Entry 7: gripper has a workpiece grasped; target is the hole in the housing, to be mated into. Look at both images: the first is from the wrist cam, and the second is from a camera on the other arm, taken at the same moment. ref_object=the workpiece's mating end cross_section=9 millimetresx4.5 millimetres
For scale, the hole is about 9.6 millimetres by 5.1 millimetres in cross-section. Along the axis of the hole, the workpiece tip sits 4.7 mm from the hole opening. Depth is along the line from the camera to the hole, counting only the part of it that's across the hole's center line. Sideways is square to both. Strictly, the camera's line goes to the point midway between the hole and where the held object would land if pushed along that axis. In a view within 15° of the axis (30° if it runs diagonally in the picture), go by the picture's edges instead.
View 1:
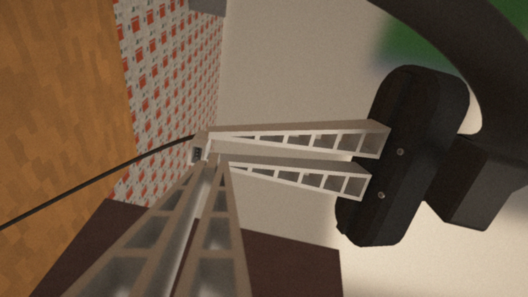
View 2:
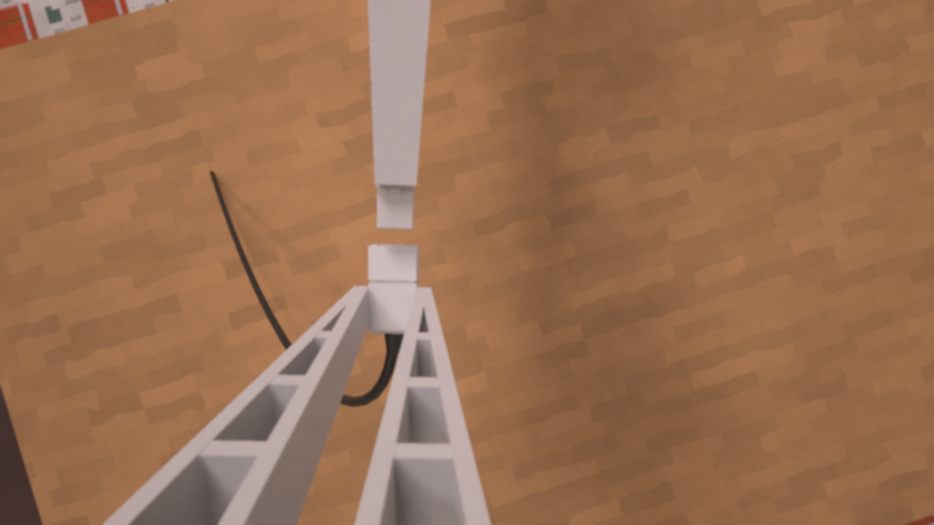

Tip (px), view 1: (215, 160)
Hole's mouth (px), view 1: (196, 155)
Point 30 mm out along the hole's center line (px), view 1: (182, 182)
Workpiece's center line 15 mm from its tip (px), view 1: (210, 172)
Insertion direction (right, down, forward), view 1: [-0.03, -0.37, 0.93]
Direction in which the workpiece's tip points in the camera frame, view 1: [-0.03, -0.35, 0.93]
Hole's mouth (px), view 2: (394, 245)
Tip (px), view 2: (395, 229)
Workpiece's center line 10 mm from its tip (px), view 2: (395, 189)
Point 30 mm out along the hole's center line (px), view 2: (395, 134)
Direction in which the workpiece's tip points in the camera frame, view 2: [-0.04, 1.00, 0.09]
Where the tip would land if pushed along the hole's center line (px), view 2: (394, 247)
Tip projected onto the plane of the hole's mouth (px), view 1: (216, 156)
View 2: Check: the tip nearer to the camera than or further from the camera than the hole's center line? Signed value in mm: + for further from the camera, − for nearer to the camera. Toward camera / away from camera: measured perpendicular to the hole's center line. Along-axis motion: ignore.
-10.7
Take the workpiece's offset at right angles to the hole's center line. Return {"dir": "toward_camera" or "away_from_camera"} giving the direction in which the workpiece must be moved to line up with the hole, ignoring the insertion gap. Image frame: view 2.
{"dir": "away_from_camera"}
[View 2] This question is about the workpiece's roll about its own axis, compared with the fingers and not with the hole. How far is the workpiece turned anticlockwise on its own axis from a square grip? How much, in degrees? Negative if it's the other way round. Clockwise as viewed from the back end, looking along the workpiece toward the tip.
-3
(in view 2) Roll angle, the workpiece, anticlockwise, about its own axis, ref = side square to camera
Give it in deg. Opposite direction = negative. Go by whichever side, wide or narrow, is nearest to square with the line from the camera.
-1
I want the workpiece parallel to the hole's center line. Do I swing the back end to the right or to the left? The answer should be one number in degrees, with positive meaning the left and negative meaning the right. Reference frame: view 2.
1
